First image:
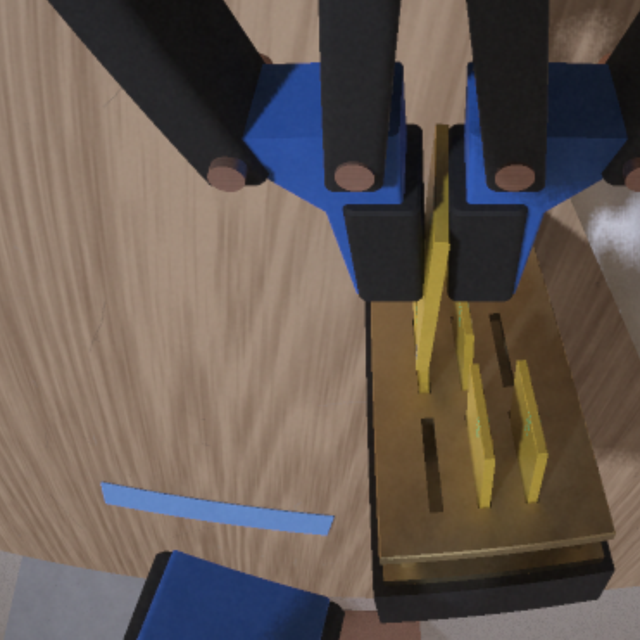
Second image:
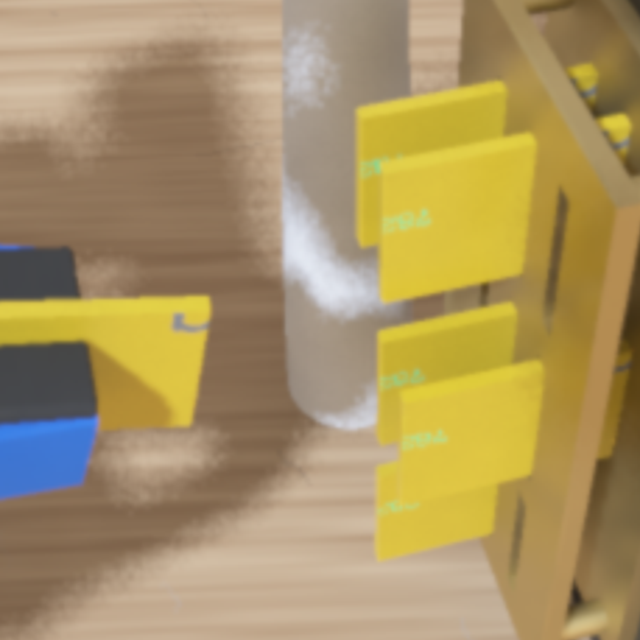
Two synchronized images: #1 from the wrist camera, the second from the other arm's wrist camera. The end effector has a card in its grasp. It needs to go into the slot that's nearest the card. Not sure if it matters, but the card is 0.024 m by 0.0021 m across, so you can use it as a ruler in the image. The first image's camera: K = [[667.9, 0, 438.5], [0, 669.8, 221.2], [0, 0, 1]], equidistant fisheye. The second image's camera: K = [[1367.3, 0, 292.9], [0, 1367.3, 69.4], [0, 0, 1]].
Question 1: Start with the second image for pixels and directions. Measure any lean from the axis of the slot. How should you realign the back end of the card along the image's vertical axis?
Tilt it down

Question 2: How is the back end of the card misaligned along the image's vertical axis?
Tilted up

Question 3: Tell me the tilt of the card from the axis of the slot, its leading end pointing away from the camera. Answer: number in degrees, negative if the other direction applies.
+4

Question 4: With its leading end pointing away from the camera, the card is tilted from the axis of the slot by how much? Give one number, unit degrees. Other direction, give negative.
+4

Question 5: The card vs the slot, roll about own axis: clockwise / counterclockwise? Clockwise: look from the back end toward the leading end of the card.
clockwise

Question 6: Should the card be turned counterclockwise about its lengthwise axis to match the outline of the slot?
yes

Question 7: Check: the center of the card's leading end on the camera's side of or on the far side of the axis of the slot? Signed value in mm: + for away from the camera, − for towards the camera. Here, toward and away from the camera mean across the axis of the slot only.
+2

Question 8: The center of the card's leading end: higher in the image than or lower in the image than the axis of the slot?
lower

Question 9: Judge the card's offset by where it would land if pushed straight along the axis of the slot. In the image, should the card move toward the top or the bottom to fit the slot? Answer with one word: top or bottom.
top

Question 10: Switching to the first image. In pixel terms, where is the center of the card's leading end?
(423, 311)

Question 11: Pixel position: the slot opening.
(431, 463)

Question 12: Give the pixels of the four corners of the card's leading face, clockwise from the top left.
(419, 258), (430, 258), (428, 371), (415, 370)

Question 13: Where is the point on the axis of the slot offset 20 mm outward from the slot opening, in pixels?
(430, 411)

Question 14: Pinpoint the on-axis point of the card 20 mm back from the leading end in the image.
(434, 235)

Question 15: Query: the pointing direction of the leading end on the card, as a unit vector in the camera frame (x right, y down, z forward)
[-0.10, 0.68, 0.73]

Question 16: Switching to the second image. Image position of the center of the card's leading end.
(200, 364)

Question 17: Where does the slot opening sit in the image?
(554, 264)

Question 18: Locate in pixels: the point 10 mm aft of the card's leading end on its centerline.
(115, 367)

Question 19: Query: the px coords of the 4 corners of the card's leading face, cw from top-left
(209, 296), (211, 311), (191, 426), (190, 411)

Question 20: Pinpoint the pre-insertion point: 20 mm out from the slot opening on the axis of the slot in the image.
(398, 297)

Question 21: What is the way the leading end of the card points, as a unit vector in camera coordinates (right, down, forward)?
[0.98, 0.00, 0.20]

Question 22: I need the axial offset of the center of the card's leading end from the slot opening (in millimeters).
45

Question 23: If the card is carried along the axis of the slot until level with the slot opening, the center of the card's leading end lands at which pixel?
(554, 287)

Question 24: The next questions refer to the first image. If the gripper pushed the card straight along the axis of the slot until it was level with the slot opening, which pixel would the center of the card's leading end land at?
(427, 450)

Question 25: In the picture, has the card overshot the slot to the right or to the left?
It has overshot to the left.

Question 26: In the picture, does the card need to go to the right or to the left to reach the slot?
It needs to go to the right.
